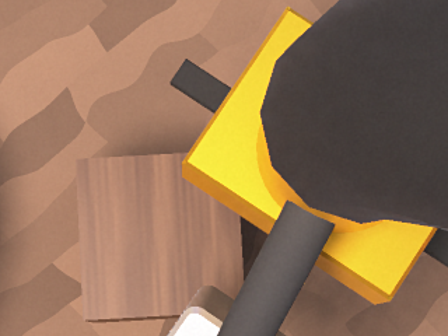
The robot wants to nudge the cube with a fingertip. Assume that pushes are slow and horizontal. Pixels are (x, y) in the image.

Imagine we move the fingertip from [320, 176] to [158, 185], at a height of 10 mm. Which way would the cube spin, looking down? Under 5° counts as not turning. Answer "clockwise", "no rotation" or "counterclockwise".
counterclockwise
